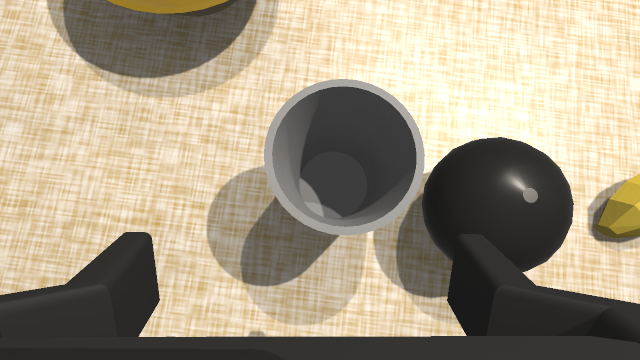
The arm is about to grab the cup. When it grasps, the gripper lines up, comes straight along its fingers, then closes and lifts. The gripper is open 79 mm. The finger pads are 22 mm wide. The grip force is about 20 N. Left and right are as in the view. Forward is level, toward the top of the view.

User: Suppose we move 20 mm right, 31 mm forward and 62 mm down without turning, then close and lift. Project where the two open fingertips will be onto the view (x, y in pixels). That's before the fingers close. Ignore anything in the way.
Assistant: [260, 192] and [440, 194]

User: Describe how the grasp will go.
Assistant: It's held firmly, and lifts cleanly.

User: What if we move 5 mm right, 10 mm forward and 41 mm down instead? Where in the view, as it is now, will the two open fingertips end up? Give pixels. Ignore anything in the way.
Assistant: [213, 239] and [424, 240]

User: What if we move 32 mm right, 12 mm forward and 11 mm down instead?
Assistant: [279, 228] and [538, 230]

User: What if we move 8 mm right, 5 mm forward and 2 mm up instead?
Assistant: [185, 250] and [483, 251]

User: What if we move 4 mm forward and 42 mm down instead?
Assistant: [198, 254] and [410, 255]

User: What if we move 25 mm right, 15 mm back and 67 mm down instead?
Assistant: [270, 300] and [454, 300]

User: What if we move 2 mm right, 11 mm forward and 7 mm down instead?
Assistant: [174, 229] and [446, 231]

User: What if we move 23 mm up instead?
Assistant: [113, 272] and [491, 274]

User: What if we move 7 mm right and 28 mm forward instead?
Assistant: [188, 167] and [468, 170]
